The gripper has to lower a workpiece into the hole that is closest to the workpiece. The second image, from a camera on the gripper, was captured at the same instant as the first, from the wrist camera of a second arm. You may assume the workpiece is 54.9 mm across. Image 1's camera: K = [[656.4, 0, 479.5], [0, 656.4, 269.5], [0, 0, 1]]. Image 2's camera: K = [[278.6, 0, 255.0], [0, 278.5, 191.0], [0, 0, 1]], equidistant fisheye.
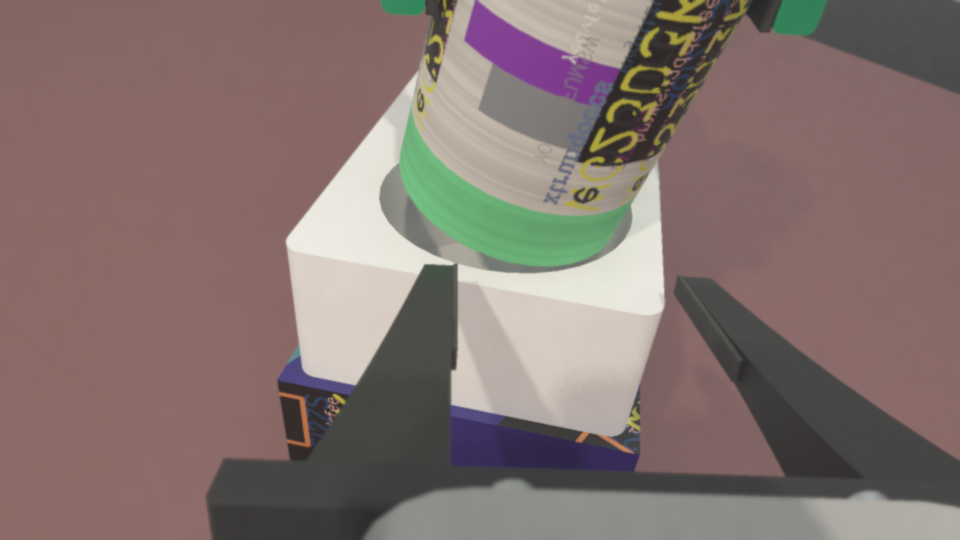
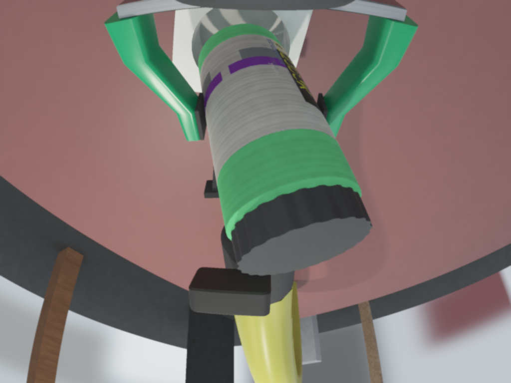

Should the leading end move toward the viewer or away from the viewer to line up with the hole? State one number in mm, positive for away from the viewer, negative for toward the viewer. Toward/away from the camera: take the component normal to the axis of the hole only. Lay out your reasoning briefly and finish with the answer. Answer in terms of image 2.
Image 2: leading end at [240, 60], hole at [240, 47]
Image 1: leading end at [509, 186], hole at [506, 196]
Let g be the gap along the axis, d the offset away from image 2's camera, and s the offset to the right in image 2
s ≈ 0.5 mm
In image 2 it looks 8.5 mm out along the axis: 0.32 g + 0.95 d = 8.5
In image 1 it looks 2.4 mm out along the axis: 0.86 g - 0.51 d = 2.4
Solving: g = 6.7 mm, d = 6.7 mm
So: -6.7
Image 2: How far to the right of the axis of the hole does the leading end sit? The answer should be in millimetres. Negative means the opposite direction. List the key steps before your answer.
Leading end at [240, 60], hole at [240, 47]
Gap along the axis ≈ 6.7 mm
Pushed straight in, it lands at [240, 56]
Its miss has a component of 0.8 px to the right
Scale that way ≈ 1.52 px/mm
Offset = 0.8 / 1.52 = 0.5 mm
So: +0.5
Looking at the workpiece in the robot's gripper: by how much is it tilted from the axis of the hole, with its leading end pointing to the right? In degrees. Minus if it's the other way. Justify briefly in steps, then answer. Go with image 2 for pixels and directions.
Leading end at [240, 60]
50 mm back along its center line: [258, 108]
If it were straight, that would be at [238, 96]
The difference has a component of 20.6 px to the right
At about 1.98 px/mm, that's 20.6 / 1.98 = 10.4 mm
Its tail end leans asin(10.4 / 50) = 12° that way, so its leading end points to the left
So: -12
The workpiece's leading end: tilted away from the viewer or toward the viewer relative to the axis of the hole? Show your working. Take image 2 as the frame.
Leading end at [240, 60]
50 mm back along its center line: [258, 108]
If it were straight, that would be at [238, 96]
The difference has a component of 12.9 px away from the viewer
At about 1.68 px/mm, that's 12.9 / 1.68 = 7.7 mm
Its tail end leans asin(7.7 / 50) = 9° that way, so its leading end points toward the viewer
So: Toward
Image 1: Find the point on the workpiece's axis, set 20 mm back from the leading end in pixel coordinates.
[536, 119]
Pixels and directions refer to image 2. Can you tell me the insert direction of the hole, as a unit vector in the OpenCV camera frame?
[-0.03, -0.75, 0.66]
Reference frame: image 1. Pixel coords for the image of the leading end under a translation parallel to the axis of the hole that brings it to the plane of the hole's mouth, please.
[506, 210]
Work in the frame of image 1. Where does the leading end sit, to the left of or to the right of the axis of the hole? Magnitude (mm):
0.5 mm right
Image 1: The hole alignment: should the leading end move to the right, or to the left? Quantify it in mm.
0.5 mm left
